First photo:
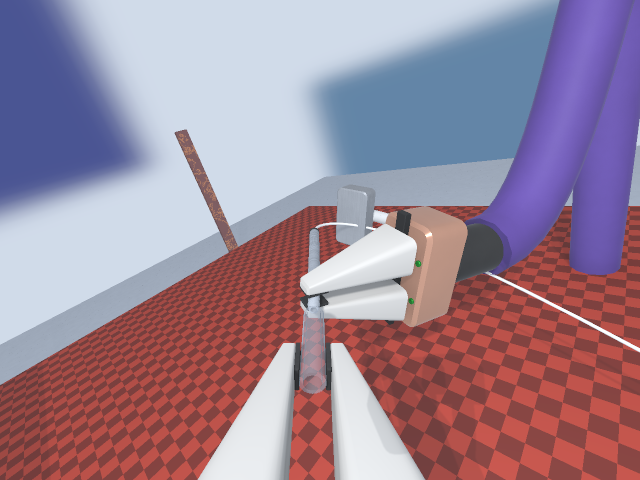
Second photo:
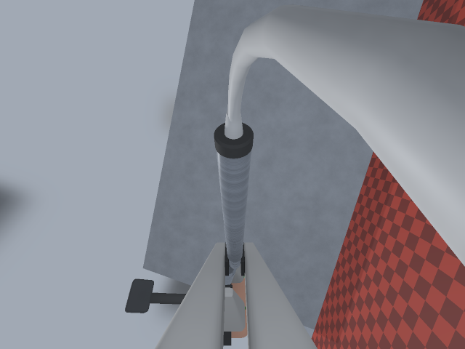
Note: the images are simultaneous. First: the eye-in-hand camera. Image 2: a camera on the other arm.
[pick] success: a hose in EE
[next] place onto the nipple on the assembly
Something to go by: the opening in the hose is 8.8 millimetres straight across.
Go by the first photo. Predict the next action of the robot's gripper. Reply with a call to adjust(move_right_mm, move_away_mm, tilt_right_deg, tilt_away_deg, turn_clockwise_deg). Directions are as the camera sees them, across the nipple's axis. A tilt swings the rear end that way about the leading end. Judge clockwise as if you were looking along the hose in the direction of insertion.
adjust(-0.1, 5.1, 0, 5, 0)
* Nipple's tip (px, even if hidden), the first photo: [313, 309]
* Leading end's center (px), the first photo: [313, 314]
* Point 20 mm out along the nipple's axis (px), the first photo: [313, 331]
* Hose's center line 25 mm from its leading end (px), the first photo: [313, 341]
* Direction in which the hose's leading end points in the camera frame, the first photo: [-0.01, -0.35, 0.94]
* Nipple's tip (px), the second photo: [234, 264]
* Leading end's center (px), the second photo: [228, 268]
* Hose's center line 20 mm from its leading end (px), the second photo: [226, 273]
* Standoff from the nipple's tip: 10.4 mm
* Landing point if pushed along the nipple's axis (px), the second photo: [227, 264]
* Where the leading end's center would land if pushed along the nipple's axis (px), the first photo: [313, 303]
